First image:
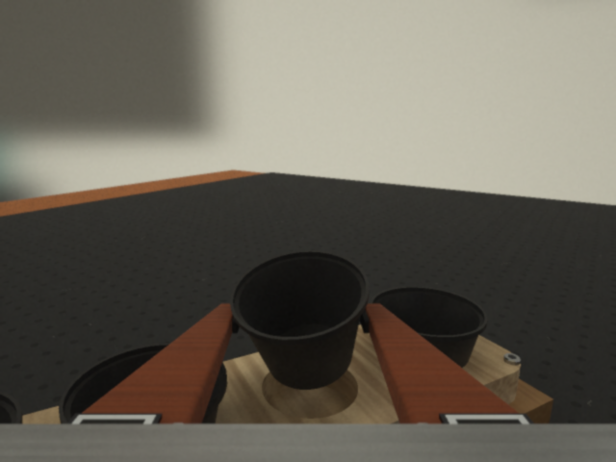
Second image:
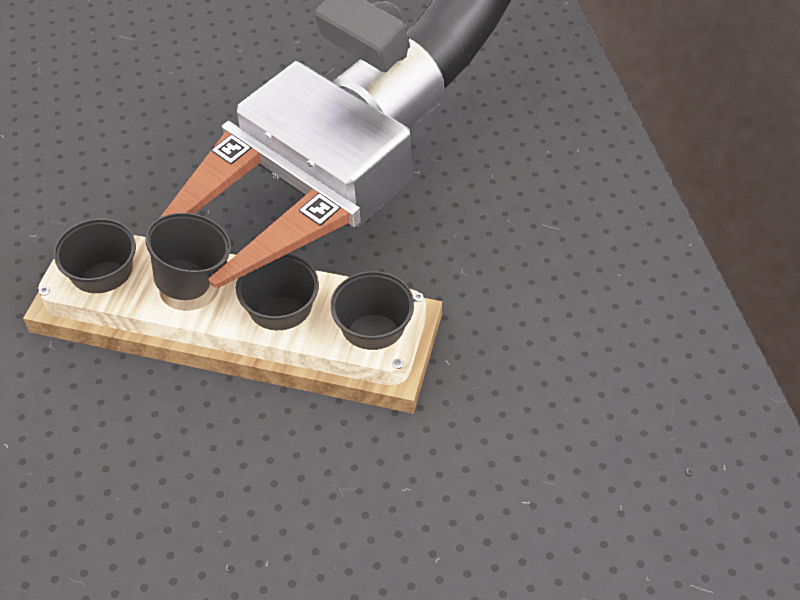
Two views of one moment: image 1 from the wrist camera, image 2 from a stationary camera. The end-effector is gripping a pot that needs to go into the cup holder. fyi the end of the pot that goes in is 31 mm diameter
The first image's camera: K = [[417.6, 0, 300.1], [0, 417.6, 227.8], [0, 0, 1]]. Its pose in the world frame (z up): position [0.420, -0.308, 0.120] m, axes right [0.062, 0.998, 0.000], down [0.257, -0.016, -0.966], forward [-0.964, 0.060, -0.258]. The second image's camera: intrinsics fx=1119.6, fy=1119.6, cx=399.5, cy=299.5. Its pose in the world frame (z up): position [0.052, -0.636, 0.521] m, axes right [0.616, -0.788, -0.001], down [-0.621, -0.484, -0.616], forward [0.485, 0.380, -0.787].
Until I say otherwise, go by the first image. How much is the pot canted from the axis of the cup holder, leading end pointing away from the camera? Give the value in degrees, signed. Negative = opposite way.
15

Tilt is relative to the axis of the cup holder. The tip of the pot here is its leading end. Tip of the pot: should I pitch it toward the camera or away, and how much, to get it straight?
Toward, 15°

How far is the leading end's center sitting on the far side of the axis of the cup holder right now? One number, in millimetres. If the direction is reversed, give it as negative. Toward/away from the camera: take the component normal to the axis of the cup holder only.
4.0

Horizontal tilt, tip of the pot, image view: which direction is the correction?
Left

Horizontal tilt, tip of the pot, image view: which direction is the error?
Right
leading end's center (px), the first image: (309, 354)
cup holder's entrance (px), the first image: (309, 385)
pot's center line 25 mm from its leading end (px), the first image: (300, 300)
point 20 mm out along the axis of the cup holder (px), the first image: (310, 334)
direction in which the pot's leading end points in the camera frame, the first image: [0.12, 0.86, 0.49]
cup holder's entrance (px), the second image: (189, 286)
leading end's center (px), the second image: (181, 279)
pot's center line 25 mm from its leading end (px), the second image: (187, 248)
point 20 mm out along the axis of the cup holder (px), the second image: (184, 264)
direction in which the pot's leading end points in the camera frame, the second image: [-0.26, 0.68, 0.69]
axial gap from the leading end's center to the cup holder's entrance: 10.1 mm
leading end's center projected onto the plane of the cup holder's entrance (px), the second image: (184, 291)
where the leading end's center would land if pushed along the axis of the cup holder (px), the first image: (309, 378)

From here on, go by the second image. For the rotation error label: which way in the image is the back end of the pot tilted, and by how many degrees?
Right, 16°

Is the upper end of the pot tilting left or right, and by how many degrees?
Right, 16 degrees

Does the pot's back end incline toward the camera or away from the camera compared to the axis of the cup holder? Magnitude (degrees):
away, 2 deg

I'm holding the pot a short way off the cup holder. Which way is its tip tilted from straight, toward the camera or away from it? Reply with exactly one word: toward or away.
toward
